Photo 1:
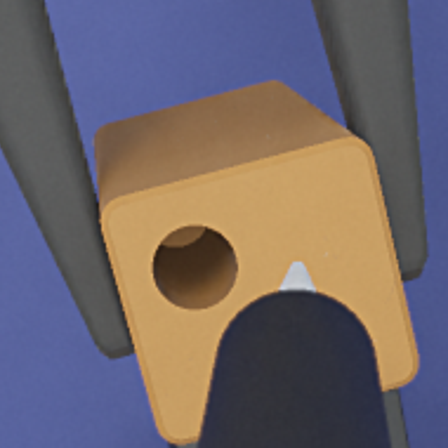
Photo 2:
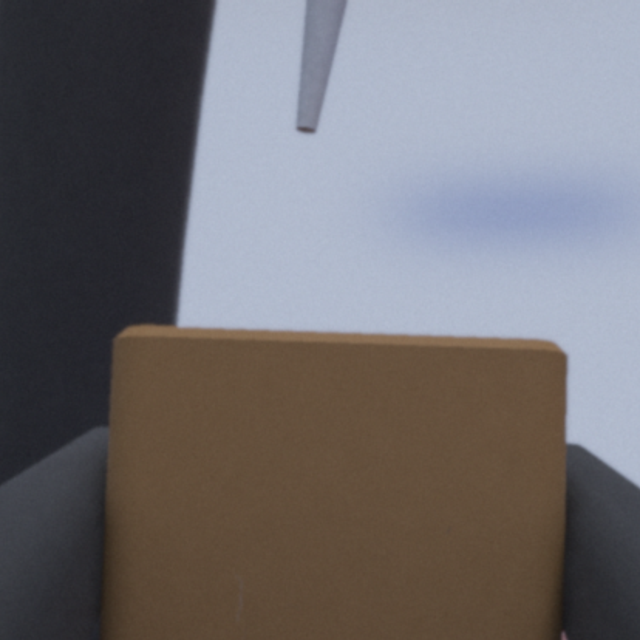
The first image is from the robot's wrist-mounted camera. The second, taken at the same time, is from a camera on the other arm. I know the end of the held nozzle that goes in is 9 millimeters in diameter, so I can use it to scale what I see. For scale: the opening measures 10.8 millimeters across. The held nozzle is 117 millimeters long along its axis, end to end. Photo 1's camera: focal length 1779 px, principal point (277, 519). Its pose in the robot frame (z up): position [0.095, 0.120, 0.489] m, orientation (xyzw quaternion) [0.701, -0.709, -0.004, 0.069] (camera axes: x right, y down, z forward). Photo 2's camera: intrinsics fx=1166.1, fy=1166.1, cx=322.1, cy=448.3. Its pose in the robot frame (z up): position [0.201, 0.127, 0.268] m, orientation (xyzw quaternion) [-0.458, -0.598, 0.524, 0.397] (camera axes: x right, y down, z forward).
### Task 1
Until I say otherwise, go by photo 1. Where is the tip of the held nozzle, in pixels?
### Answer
(297, 269)
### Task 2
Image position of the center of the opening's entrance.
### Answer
(195, 267)
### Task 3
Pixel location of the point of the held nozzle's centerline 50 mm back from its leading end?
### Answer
(295, 372)
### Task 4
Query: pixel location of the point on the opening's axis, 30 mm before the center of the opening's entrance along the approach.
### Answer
(212, 316)
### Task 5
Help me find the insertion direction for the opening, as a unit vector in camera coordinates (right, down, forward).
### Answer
[-0.11, -0.31, 0.94]
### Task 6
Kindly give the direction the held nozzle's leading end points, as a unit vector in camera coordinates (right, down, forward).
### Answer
[0.01, -0.32, 0.95]
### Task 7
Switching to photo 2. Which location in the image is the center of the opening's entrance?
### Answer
(430, 355)
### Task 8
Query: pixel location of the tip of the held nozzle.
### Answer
(306, 130)
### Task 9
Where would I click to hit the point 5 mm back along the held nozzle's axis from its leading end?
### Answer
(315, 73)
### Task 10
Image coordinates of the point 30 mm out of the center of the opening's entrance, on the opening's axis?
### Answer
(440, 12)
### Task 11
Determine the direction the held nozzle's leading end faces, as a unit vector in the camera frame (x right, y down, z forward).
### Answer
[-0.15, 0.99, -0.05]
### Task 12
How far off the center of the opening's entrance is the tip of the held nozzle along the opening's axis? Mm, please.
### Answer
19.0 mm
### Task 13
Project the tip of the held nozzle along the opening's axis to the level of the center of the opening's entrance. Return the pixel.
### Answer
(297, 350)
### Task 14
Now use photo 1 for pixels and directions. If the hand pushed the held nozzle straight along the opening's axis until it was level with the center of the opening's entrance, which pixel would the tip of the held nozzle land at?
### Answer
(279, 242)
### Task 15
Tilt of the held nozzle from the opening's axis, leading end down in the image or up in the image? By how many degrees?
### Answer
0°
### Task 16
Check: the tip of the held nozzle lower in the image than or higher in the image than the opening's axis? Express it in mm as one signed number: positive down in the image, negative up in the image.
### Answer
-3.1
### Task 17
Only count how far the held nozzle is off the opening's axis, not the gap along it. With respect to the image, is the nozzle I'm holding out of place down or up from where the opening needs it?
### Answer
up
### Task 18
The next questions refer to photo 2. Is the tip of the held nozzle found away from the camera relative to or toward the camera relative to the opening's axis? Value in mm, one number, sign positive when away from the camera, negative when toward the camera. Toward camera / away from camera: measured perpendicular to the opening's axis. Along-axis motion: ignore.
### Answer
-0.7
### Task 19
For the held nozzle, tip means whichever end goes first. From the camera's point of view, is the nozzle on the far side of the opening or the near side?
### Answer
The near side
